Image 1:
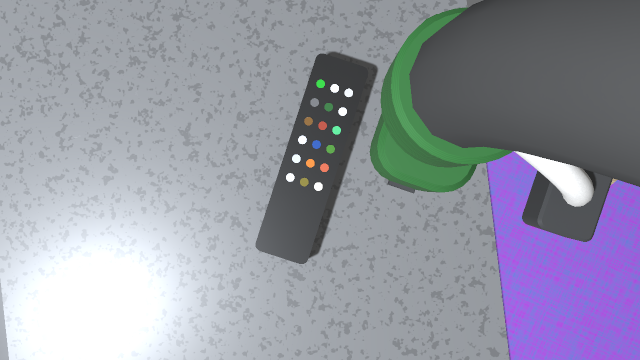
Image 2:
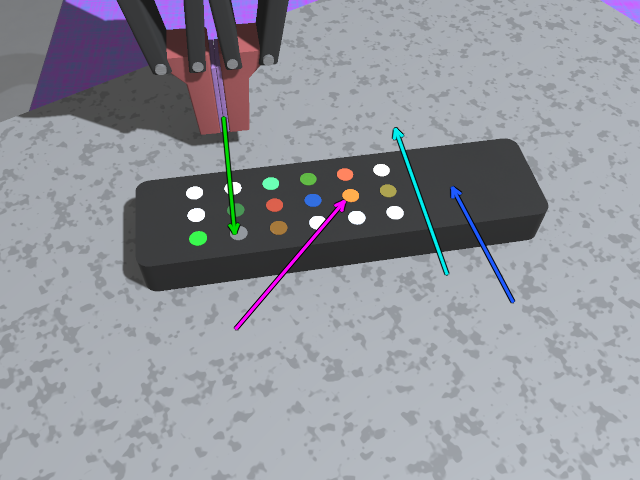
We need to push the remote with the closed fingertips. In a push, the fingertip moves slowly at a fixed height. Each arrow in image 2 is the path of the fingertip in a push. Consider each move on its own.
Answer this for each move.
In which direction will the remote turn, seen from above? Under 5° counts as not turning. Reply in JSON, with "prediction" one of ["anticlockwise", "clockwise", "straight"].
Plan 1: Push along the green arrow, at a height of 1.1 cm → {"prediction": "anticlockwise"}
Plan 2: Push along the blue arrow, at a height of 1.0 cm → {"prediction": "anticlockwise"}
